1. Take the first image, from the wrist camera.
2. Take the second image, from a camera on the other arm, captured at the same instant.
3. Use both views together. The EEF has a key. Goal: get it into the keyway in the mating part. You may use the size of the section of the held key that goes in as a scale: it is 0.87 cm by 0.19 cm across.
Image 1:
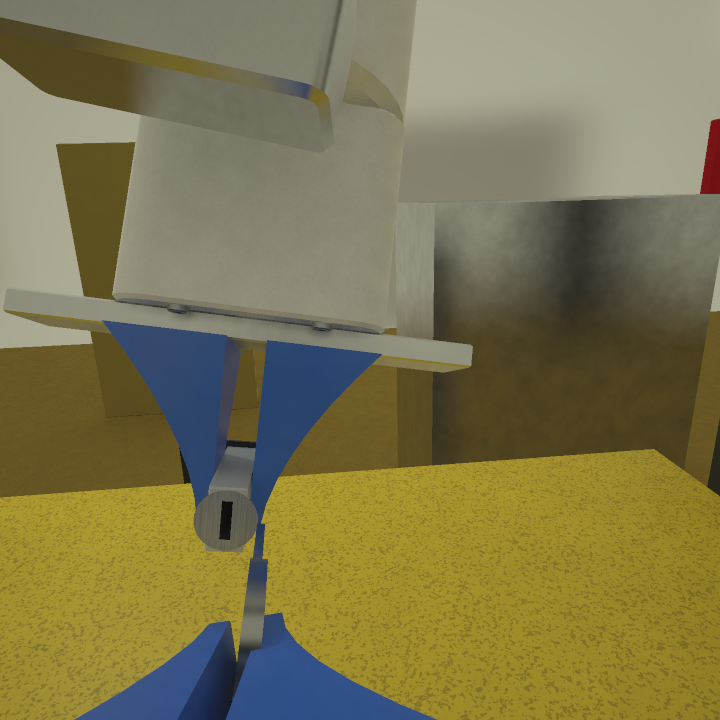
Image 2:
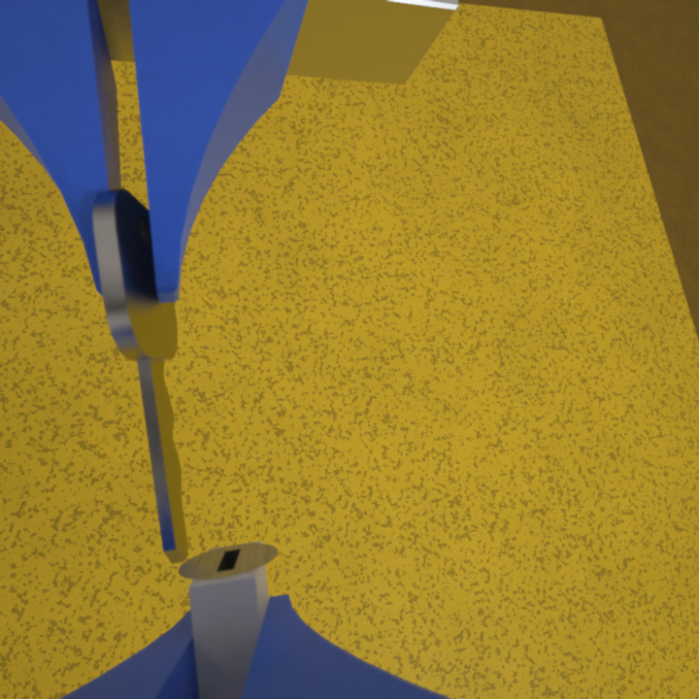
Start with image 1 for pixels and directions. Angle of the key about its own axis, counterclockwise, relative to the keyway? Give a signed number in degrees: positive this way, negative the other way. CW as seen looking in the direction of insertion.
-2.3
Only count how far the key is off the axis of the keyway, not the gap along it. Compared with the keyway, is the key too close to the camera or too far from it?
Too far
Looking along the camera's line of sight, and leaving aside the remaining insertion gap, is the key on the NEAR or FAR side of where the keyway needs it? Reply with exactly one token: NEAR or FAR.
FAR
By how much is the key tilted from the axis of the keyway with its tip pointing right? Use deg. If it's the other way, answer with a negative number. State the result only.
-1.4
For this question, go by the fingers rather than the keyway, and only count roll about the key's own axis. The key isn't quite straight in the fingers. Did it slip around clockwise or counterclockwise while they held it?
It slipped around clockwise, 13.9 degrees.
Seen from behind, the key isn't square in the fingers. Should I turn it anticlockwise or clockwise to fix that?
anticlockwise
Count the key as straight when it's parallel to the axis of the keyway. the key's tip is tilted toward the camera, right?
no
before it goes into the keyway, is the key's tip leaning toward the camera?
no
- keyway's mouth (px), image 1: (226, 520)
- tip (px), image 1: (259, 536)
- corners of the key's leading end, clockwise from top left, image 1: (256, 530), (264, 531), (262, 541), (254, 541)
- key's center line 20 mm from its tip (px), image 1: (255, 578)
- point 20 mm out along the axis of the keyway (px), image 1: (211, 564)
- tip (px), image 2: (180, 559)
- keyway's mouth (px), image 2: (229, 560)
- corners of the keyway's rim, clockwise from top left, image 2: (225, 551), (241, 549), (234, 569), (216, 572)
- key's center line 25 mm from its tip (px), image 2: (157, 399)
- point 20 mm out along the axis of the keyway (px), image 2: (215, 427)
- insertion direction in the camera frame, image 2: [0.12, 0.99, -0.06]
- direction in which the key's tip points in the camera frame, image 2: [0.15, 0.99, -0.02]
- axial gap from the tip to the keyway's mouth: 0.2 mm
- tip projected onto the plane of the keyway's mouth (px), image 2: (180, 561)
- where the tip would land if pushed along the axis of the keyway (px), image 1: (259, 535)
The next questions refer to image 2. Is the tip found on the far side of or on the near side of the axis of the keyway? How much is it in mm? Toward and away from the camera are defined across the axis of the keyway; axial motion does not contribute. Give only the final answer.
far side, 4.8 mm
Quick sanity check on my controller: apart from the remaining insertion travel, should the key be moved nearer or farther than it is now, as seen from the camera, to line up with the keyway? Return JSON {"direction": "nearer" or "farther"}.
{"direction": "nearer"}
